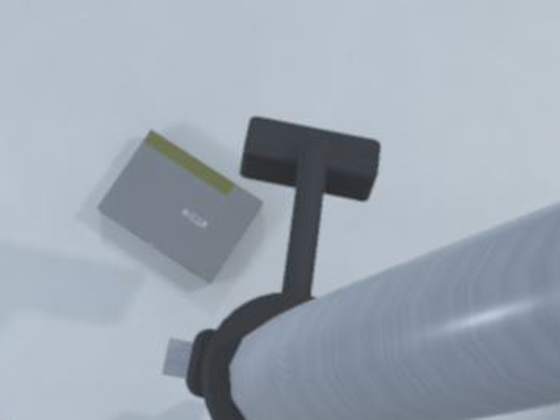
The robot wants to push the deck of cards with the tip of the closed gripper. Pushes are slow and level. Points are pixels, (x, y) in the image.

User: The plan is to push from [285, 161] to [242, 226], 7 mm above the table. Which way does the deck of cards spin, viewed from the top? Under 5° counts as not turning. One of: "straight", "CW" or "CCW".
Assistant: CW
